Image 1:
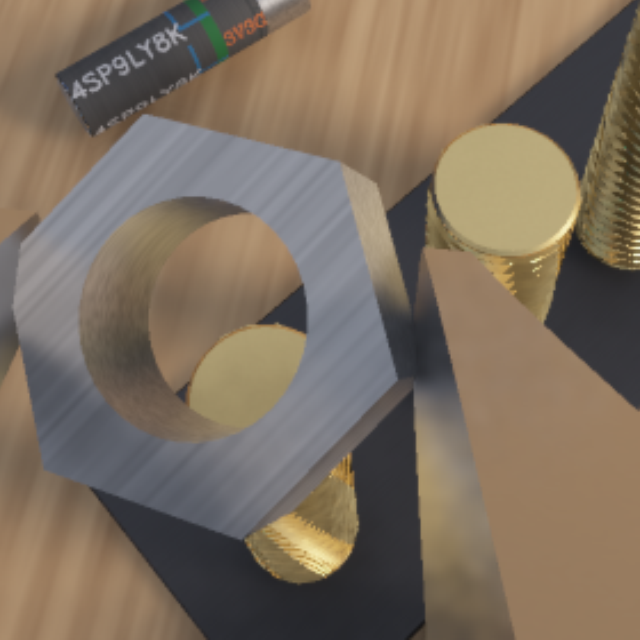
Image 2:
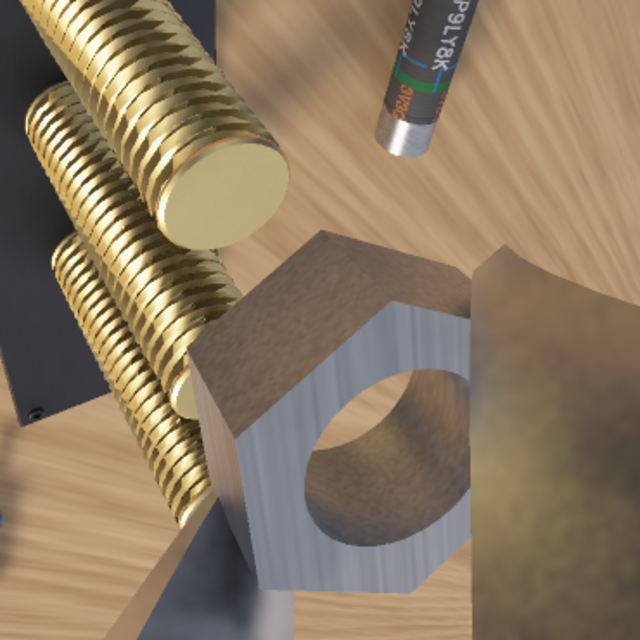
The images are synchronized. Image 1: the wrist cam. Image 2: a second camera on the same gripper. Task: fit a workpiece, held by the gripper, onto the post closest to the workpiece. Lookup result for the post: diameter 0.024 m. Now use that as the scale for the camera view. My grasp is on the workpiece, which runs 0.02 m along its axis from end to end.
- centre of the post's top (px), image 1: (263, 399)
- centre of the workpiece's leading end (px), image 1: (247, 319)
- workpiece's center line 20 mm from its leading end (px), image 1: (191, 317)
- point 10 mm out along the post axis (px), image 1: (257, 378)
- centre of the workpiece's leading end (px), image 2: (334, 373)
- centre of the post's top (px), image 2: (228, 198)
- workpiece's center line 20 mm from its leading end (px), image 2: (400, 458)
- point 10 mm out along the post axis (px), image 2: (256, 239)
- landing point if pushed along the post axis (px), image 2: (218, 202)
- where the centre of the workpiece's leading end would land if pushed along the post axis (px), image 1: (272, 407)
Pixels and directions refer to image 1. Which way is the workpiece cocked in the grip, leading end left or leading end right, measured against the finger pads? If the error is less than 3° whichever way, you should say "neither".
right
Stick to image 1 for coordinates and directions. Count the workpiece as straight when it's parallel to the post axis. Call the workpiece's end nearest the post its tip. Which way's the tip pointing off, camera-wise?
Away from the camera.
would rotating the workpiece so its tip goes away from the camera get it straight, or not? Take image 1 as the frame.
no
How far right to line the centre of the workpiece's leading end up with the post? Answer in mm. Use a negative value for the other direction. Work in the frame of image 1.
-1
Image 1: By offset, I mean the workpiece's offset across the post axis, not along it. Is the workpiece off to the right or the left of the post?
It's off to the right.
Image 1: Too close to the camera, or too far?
Too close.
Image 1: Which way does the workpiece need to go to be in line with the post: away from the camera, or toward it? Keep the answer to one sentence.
It needs to go away from the camera.
